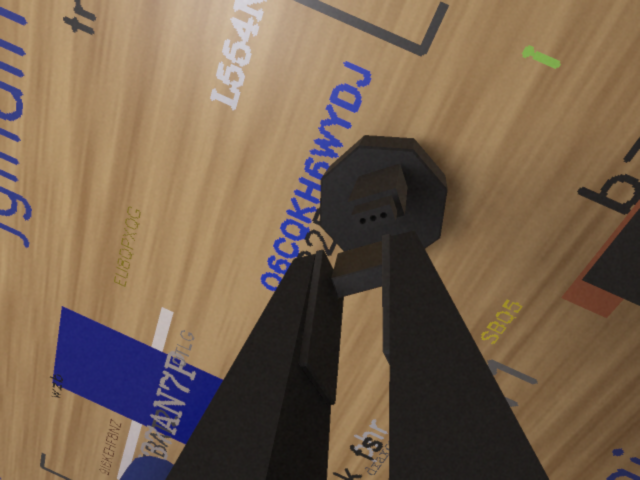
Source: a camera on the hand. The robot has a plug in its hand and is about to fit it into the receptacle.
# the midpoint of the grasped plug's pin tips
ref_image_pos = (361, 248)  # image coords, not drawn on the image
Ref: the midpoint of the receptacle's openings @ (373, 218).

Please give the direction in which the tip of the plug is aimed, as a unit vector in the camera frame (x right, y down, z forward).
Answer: [0.09, -0.19, 0.98]

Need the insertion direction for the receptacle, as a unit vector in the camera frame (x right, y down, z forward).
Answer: [0.20, -0.41, 0.89]

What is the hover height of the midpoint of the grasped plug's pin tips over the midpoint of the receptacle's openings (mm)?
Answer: 24.7 mm

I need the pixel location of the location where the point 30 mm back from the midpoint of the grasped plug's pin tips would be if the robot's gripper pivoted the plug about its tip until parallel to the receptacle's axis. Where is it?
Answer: (345, 309)

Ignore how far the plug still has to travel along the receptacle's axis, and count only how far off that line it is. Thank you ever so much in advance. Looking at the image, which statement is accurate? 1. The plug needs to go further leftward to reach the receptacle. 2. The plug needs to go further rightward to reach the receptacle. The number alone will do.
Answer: 2

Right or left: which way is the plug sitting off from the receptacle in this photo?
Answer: left

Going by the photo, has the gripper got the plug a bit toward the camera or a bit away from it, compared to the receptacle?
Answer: A bit toward the camera, 0.8 mm.

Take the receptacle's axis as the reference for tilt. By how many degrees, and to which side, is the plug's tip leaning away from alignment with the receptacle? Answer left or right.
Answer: 3 degrees, left

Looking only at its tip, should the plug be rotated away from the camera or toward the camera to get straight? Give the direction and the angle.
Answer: Toward the camera, 14°

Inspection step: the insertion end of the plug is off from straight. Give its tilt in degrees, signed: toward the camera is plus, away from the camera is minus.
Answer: -14°
